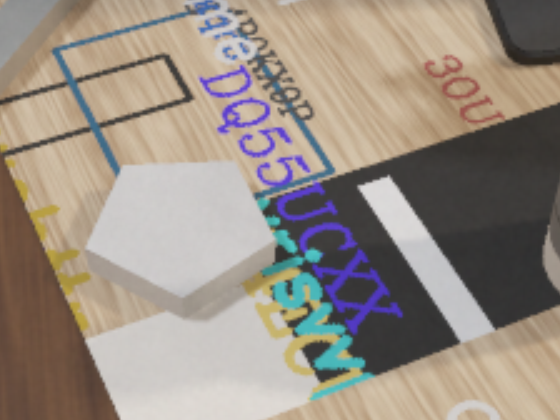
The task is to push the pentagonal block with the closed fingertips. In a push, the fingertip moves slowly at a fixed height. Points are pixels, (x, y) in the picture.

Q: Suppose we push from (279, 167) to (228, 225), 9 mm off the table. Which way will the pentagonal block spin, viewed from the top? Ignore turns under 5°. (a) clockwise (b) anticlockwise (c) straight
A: a
